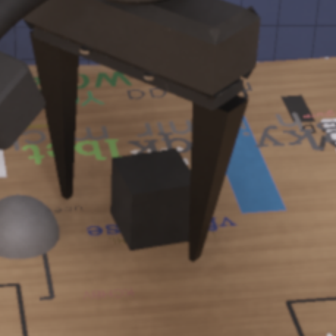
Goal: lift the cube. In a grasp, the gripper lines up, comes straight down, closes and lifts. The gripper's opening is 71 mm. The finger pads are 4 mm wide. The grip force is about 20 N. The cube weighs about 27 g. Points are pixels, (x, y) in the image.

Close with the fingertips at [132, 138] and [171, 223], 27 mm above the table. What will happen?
It's held firmly, and lifts cleanly.
